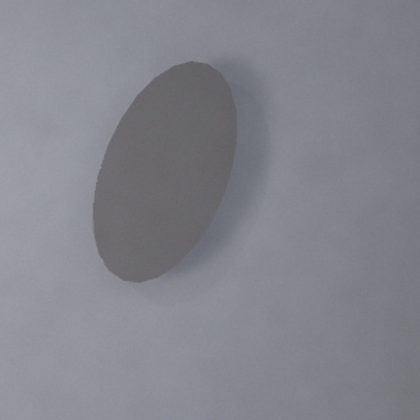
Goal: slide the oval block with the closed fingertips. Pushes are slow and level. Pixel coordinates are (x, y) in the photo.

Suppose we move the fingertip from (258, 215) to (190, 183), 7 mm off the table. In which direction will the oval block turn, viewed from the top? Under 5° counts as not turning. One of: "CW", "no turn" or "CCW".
no turn
